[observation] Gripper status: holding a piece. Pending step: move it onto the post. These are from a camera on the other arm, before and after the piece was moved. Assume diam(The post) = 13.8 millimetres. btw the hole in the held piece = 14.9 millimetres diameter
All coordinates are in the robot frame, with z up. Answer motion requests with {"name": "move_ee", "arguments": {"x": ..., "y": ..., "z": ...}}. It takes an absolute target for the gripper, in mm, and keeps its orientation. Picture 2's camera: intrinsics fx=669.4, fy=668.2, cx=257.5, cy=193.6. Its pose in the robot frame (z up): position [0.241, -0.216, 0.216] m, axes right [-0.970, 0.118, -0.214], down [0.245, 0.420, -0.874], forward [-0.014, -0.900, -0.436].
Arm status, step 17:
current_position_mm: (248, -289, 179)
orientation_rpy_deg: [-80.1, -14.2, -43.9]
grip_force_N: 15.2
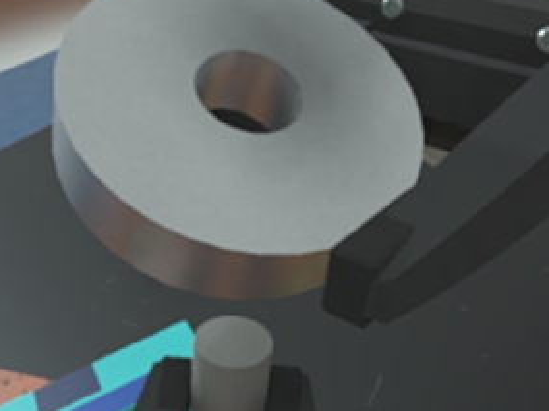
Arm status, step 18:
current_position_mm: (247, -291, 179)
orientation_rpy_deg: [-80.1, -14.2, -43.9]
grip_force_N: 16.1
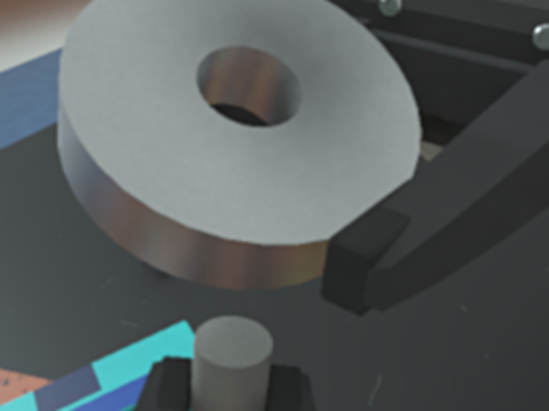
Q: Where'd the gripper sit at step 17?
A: (248, -289, 179)
